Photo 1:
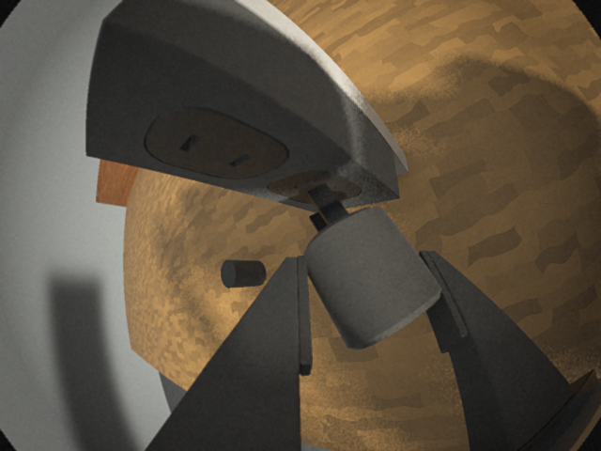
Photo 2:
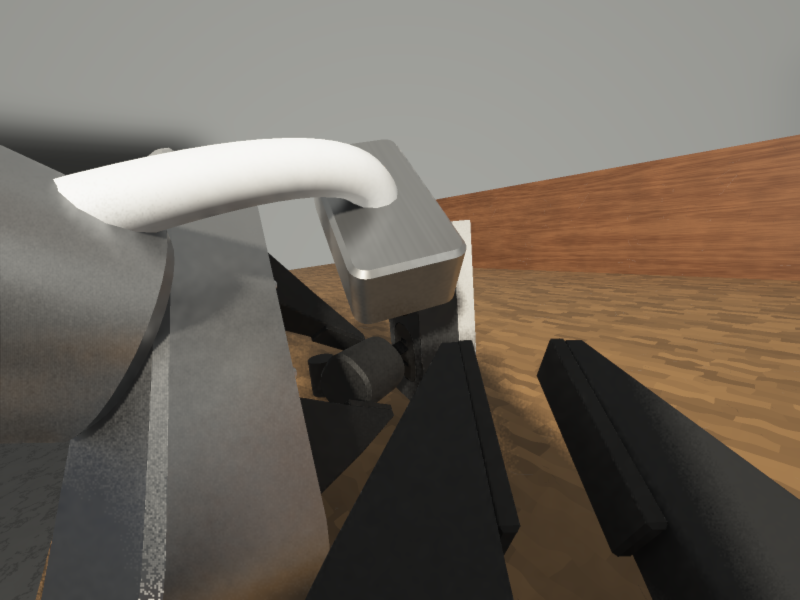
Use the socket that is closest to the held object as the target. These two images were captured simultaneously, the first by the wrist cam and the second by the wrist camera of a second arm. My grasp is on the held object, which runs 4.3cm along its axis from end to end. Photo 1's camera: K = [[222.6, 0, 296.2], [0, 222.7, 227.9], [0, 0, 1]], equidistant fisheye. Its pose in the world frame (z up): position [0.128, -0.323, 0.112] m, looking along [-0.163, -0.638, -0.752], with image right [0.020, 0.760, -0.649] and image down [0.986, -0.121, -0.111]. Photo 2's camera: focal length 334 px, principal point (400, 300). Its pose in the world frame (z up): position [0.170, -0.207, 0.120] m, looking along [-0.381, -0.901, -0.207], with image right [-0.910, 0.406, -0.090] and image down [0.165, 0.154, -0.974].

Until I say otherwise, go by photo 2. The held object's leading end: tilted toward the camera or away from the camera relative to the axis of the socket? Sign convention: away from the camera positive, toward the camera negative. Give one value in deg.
32
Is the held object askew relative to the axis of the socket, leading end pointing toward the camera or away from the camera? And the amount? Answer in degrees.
away, 32°
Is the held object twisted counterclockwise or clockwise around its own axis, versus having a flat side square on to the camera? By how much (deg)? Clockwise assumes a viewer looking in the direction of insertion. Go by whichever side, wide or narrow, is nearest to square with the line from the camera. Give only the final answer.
counterclockwise, 16°
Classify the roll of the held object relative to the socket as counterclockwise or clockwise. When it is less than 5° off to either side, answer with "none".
clockwise
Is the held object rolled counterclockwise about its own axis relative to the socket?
no
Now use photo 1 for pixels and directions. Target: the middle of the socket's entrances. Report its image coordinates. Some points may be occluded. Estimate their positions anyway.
(316, 190)
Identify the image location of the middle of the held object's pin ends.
(316, 201)
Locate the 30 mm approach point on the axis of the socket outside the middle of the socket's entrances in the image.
(319, 286)
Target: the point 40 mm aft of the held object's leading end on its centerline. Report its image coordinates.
(390, 315)
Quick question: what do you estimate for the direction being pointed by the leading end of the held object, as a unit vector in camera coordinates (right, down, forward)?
[-0.43, -0.75, 0.50]
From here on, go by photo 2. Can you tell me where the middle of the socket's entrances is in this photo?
(404, 352)
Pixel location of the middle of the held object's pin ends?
(398, 353)
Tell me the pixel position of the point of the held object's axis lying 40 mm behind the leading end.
(347, 385)
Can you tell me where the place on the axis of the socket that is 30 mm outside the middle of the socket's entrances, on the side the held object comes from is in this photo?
(349, 365)
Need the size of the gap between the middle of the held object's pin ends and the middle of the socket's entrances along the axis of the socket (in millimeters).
3.8 mm
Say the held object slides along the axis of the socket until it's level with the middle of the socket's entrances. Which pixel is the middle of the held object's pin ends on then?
(404, 351)
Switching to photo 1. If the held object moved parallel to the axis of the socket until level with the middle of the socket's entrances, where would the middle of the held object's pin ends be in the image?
(316, 190)
